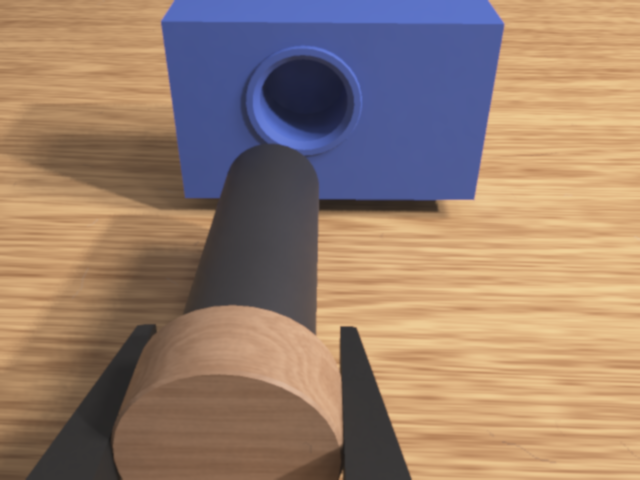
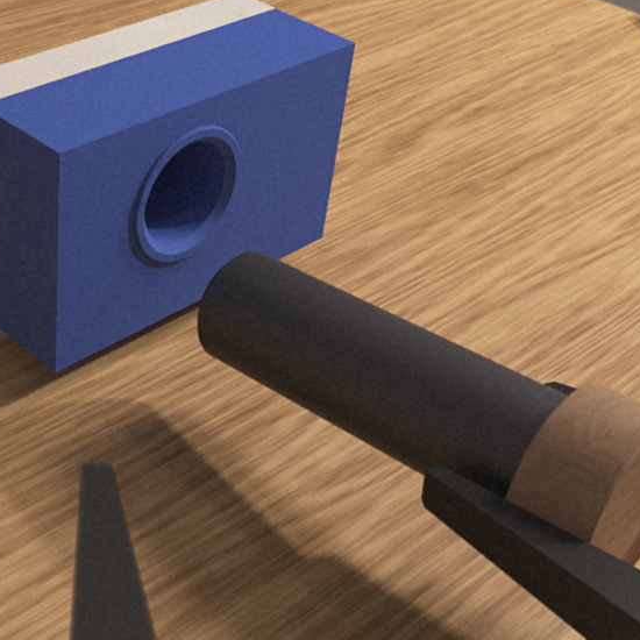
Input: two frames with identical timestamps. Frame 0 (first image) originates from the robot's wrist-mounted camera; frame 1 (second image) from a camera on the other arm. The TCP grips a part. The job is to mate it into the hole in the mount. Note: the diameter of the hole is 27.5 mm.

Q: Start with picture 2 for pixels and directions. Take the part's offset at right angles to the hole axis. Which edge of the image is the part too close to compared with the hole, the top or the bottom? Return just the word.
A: bottom

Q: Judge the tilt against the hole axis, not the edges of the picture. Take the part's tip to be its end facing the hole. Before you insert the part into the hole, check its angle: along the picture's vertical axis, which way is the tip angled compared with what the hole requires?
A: Down

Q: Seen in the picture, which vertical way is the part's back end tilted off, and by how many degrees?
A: Up, 5°

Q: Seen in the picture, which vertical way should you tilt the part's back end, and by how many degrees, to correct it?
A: Down, 5°

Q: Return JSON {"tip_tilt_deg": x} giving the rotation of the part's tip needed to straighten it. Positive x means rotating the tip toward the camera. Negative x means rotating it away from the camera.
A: {"tip_tilt_deg": 4}

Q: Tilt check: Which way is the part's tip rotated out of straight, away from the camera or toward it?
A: The tip is rotated 4° away from the camera.

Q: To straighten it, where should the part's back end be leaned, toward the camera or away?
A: It should be leaned away from the camera.
